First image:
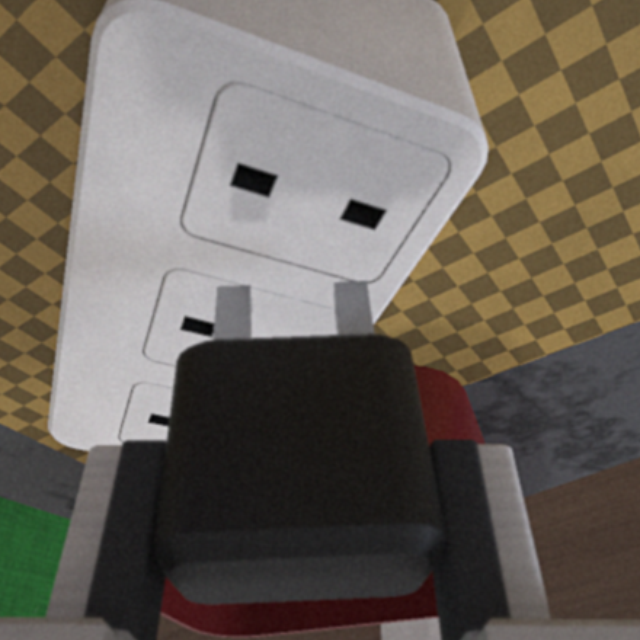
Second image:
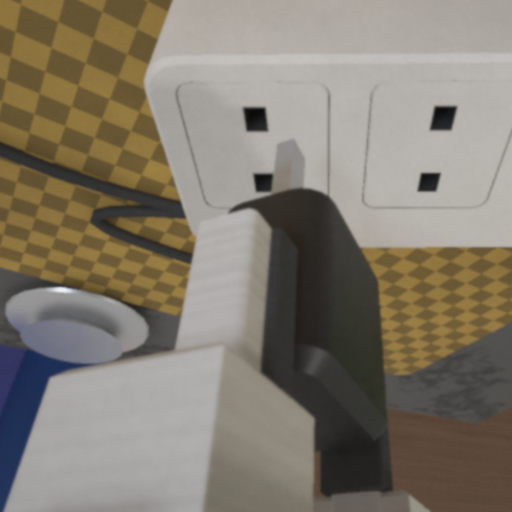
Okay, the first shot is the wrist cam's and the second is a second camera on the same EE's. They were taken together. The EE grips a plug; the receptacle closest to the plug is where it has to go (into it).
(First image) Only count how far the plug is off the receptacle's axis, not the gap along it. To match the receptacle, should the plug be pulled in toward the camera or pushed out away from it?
Pulled in

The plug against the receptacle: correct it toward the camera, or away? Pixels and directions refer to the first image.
toward the camera

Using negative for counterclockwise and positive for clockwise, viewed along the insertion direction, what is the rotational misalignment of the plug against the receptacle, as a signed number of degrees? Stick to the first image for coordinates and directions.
-22°

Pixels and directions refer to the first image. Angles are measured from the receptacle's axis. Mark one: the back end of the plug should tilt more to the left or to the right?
left

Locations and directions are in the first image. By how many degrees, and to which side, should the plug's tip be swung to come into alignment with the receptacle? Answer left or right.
3 degrees, right

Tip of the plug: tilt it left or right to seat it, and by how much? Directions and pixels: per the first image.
Right by 3°

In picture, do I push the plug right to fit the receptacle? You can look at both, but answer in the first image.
Yes

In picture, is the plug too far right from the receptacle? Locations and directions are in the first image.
No
